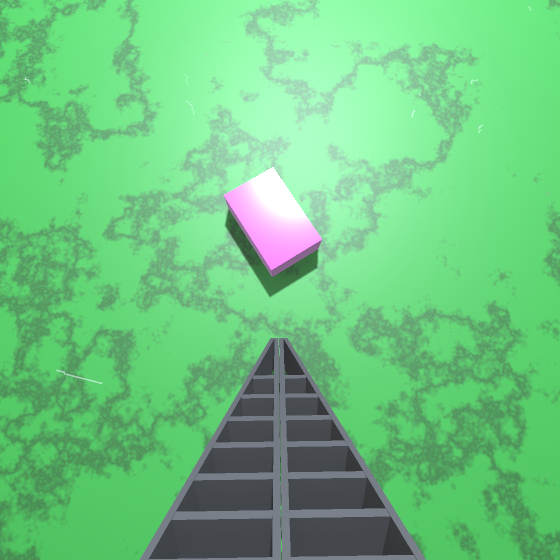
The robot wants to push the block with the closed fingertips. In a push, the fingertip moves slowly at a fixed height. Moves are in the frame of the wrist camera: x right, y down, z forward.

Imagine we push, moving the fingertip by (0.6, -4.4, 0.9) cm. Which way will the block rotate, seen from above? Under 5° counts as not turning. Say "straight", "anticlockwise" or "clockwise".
anticlockwise

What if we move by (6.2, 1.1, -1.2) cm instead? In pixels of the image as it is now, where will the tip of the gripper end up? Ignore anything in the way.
(444, 388)

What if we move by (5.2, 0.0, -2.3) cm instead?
(429, 366)
